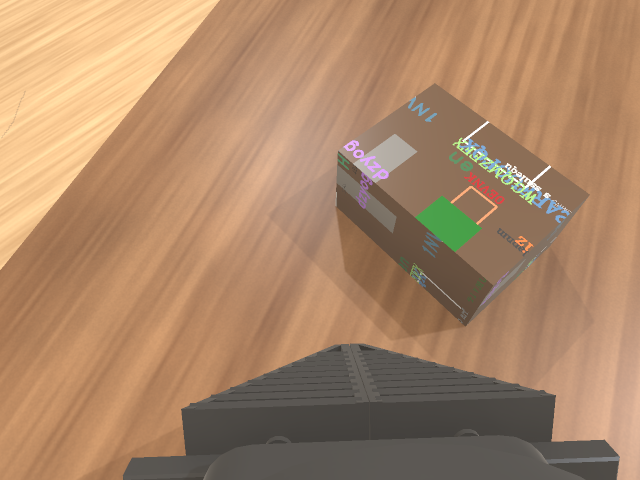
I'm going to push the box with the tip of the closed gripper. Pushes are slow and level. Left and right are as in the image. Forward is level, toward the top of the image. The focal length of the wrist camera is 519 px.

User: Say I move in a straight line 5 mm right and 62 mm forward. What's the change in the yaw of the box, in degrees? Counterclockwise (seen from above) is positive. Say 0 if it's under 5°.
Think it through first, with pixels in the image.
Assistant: The push goes from (349, 365) to (359, 191).
In the image, it goes mostly up.
The center of mass is at (449, 200). Projected to the push's height, it's at (446, 210).
The push's line passes left of the center of mass.
Pushing up, left of the center of mass, turns it clockwise.
Answer: -16

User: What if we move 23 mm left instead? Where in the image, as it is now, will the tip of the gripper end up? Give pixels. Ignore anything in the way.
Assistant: (271, 365)
